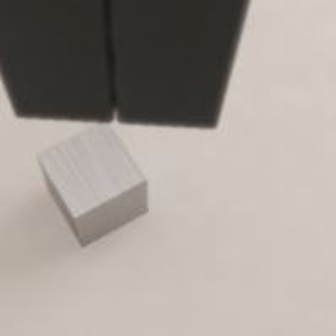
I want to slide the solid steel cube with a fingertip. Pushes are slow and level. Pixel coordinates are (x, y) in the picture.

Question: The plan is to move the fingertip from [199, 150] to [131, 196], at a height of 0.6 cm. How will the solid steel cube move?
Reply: It slides, and turns clockwise by about 35° (seen from above).
